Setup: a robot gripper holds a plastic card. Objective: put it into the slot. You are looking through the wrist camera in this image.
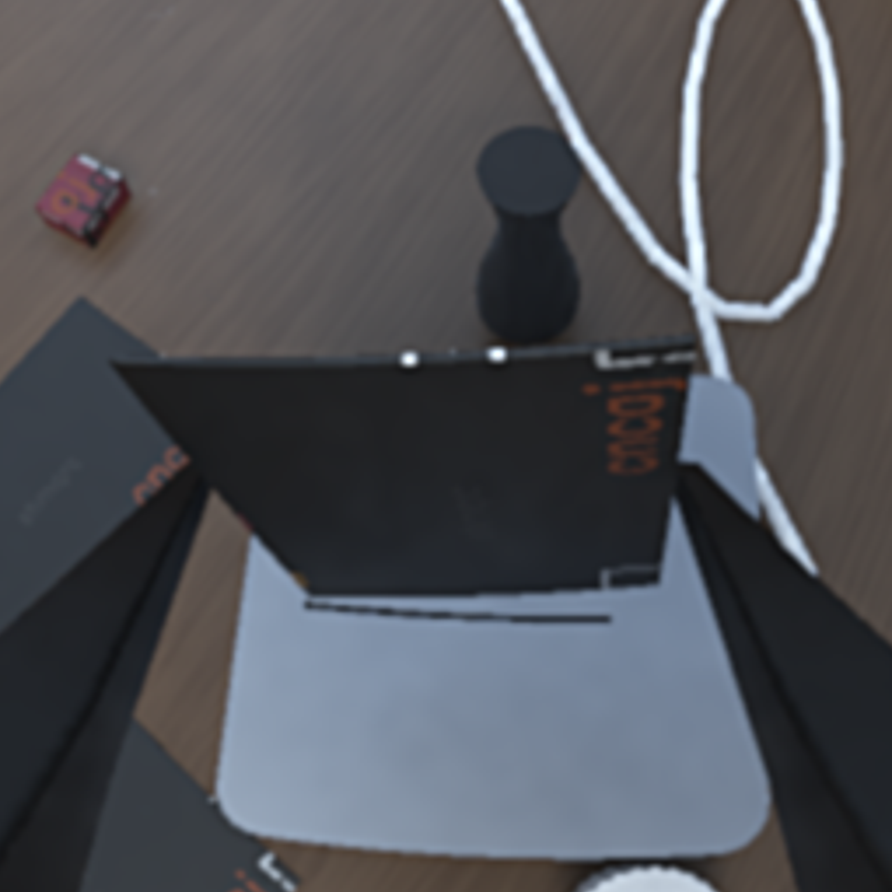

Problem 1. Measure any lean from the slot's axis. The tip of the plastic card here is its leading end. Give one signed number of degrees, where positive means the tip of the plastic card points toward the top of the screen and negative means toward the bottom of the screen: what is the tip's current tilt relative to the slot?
-4

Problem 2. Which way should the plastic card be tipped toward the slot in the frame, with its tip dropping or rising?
rising

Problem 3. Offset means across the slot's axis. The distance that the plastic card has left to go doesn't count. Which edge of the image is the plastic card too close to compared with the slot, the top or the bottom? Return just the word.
bottom

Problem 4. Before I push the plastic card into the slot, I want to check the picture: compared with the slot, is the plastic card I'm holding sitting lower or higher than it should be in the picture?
lower

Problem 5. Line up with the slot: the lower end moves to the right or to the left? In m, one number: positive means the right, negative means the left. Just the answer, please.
-0.005

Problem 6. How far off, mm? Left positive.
-5 mm

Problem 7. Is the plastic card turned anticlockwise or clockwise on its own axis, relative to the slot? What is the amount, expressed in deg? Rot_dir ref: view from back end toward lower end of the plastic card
Anticlockwise, 4°
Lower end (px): (482, 594)
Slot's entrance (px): (455, 616)
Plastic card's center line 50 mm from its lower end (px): (441, 491)
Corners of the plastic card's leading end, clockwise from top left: (318, 592), (650, 581), (650, 586), (318, 598)
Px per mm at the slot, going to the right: 5.7

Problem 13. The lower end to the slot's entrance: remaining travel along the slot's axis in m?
Unclear when looking along the axis: roughly 0.025 to 0.047 m. A look from the side would help.
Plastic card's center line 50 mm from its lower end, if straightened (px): (471, 518)
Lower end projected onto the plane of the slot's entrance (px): (486, 622)
